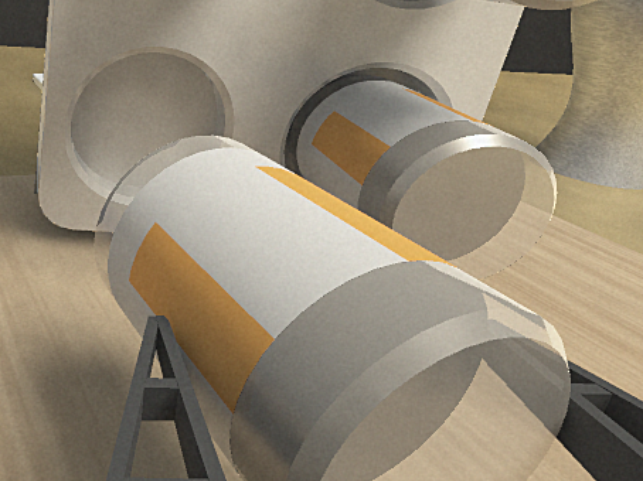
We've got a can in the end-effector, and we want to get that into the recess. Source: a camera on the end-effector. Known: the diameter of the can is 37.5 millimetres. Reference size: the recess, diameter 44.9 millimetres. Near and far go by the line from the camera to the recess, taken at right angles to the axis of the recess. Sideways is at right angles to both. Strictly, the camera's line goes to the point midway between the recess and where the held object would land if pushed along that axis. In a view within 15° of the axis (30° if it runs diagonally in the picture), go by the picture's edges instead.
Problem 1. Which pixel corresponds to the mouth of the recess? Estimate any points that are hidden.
(148, 130)

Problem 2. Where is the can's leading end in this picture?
(181, 224)

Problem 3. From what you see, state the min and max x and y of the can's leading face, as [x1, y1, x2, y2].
[100, 142, 258, 298]

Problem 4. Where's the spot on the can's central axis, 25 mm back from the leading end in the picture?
(262, 298)

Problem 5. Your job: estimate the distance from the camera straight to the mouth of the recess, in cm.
17.9 cm

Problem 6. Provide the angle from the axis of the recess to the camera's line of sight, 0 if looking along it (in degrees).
21

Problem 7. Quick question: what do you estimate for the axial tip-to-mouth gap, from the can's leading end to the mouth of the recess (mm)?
62.9

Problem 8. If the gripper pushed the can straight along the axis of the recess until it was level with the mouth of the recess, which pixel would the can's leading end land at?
(133, 122)

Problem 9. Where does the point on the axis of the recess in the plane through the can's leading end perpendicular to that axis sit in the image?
(203, 236)

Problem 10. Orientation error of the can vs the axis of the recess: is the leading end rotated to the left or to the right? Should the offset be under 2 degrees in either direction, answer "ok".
Left

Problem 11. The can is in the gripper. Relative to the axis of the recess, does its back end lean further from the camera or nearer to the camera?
Further

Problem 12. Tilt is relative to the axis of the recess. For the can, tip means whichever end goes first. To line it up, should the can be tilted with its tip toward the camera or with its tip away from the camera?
Tilt it 9° with its tip away from the camera.

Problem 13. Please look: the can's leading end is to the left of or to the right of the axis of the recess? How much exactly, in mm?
2.7 mm left

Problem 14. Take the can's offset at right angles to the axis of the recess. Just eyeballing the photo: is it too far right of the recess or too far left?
It's too far left.

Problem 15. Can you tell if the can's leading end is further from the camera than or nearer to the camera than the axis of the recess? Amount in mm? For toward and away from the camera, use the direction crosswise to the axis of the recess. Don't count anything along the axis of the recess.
4.4 mm nearer

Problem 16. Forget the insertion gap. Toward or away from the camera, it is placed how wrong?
Too much toward the camera

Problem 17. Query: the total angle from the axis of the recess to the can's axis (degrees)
17
